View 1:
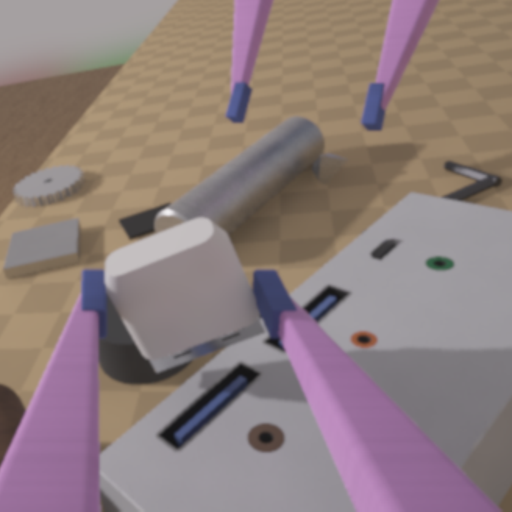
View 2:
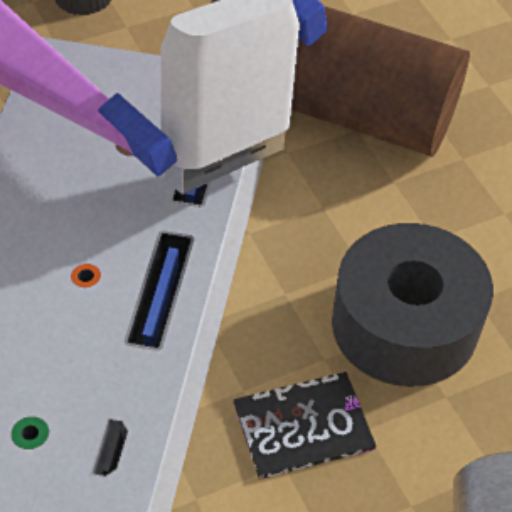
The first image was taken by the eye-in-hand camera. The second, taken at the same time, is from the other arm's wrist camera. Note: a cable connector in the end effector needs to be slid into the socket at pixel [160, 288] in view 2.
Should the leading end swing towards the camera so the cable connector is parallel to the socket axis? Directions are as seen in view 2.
No
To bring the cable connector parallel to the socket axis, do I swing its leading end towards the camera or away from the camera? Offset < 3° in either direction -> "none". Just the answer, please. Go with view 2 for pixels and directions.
Away
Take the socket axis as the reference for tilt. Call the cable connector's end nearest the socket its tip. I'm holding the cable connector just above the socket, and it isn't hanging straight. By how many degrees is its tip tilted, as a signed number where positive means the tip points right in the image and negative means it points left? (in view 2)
-4°
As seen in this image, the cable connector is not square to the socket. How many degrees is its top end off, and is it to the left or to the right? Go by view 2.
4 degrees, to the right
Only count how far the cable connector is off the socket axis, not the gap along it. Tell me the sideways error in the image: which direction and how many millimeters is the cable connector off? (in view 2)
Right, 18.2 mm
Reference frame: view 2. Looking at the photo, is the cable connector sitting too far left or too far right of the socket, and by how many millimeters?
Too far right, 18.2 mm
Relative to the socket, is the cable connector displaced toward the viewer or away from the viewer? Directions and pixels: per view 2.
Away from the viewer
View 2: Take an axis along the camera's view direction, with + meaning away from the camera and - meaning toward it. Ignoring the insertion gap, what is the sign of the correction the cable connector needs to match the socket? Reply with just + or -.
-
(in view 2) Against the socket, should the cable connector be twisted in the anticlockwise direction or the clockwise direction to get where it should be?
anticlockwise
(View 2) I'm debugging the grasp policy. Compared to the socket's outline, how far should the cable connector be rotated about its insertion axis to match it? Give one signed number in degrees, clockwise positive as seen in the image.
-37°
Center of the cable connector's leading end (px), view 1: (207, 344)
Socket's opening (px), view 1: (308, 316)
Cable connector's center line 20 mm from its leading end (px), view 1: (184, 298)
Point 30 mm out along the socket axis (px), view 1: (294, 236)
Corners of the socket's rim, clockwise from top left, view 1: (263, 342), (328, 285), (350, 292), (285, 352)
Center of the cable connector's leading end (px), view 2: (225, 165)
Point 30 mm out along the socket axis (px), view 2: (151, 205)
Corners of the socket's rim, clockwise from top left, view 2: (161, 232), (192, 237), (159, 348), (126, 342)
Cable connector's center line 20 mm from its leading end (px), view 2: (228, 93)
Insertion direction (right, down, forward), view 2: [-0.02, 0.48, 0.88]
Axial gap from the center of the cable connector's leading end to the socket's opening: 9.1 mm
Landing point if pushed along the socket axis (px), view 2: (225, 189)
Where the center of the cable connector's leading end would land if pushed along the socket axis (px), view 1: (213, 368)
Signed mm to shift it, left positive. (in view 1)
-32.0 mm
